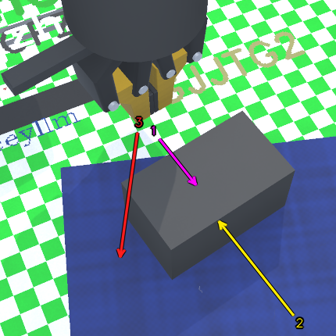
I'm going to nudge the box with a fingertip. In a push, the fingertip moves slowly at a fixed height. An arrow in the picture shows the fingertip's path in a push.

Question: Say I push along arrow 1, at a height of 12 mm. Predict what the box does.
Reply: It slides along with almost no turn.
